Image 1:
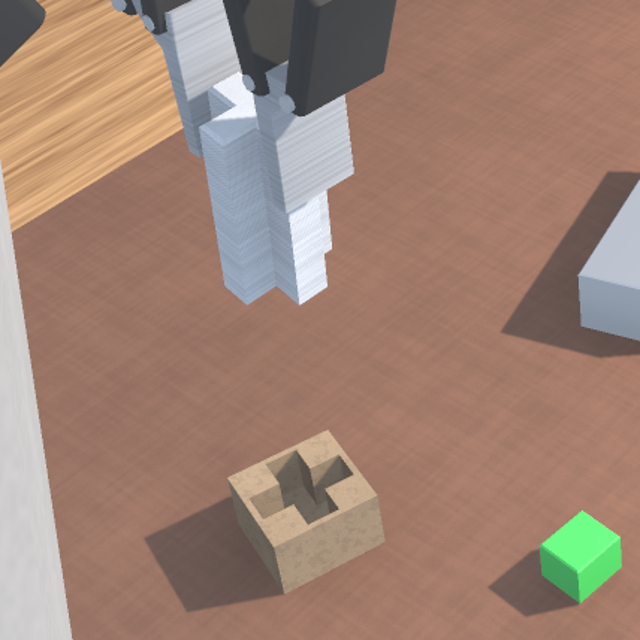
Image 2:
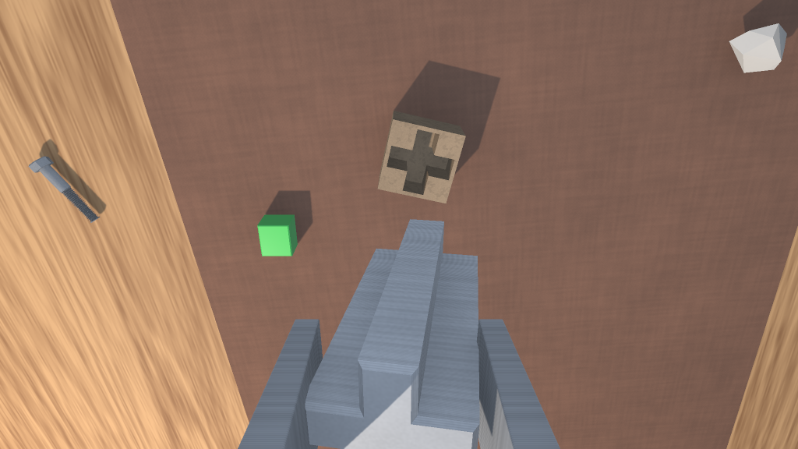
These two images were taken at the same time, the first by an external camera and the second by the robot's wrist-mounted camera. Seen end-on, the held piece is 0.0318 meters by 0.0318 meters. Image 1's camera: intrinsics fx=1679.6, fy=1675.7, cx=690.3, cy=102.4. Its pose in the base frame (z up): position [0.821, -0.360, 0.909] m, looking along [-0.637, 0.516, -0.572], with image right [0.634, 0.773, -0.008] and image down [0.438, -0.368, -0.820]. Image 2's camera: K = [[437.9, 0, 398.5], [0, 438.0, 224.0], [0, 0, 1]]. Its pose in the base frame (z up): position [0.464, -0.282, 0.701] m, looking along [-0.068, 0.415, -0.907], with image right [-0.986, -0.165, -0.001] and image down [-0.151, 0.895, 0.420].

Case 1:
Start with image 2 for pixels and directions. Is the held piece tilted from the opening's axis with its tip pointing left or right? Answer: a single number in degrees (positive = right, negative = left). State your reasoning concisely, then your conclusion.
Tip at (426, 265)
50 mm back along its center line: (402, 372)
If it were straight, that would be at (438, 382)
The difference has a component of 34.7 px left
At about 4.64 px/mm, that's 34.7 / 4.64 = 7.5 mm
Its back end leans asin(7.5 / 50) = 9° that way, so its tip points right
Final answer: 9

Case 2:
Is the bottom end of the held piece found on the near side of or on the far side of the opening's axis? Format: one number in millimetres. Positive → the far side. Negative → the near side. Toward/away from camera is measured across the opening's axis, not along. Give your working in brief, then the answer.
Image 2: tip at (426, 265), opening at (420, 163)
Image 1: tip at (279, 269), opening at (301, 486)
Let g be the gap along the axis, d the offset away from image 2's camera, and s the offset to the right in image 2
s ≈ -2.9 mm
In image 2 it looks 32.2 mm out along the axis: 0.29 g + 0.96 d + 0.02 s = 32.2
In image 1 it looks 64.0 mm out along the axis: 0.69 g + 0.44 d + 0.57 s = 64.0
Solving: g = 91.3 mm, d = 6.0 mm
Final answer: 6.0

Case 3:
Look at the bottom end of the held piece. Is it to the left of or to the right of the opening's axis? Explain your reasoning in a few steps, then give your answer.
Tip at (426, 265), opening at (420, 163)
Gap along the axis ≈ 91.2 mm
Pushed straight in, it lands at (416, 174)
Its miss has a component of 5.8 px left
Scale that way ≈ 1.98 px/mm
Offset = 5.8 / 1.98 = 2.9 mm
Final answer: Left

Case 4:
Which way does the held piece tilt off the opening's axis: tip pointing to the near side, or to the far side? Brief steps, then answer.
Tip at (426, 265)
50 mm back along its center line: (402, 372)
If it were straight, that would be at (438, 382)
The difference has a component of 11.8 px to the near side
At about 3.54 px/mm, that's 11.8 / 3.54 = 3.3 mm
Its back end leans asin(3.3 / 50) = 4° that way, so its tip points to the far side
Final answer: Far side

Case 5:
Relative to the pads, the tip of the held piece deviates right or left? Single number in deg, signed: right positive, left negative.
9

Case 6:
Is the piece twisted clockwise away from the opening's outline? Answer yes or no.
No

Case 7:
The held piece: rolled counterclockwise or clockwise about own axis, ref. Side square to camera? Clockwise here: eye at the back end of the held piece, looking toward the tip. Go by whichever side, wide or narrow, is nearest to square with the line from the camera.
Counterclockwise

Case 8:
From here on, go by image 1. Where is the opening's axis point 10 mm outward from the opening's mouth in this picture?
(297, 465)

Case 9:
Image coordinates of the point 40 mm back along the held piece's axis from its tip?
(267, 176)

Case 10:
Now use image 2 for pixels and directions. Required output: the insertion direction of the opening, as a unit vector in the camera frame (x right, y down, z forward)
[0.00, -0.42, 0.91]

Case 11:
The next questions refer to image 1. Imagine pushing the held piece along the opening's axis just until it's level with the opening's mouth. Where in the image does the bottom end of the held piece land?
(320, 479)

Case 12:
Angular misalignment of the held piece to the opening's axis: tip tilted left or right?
Left

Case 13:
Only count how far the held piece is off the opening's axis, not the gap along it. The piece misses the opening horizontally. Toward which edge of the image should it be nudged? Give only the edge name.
left

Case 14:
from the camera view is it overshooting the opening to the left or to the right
to the right
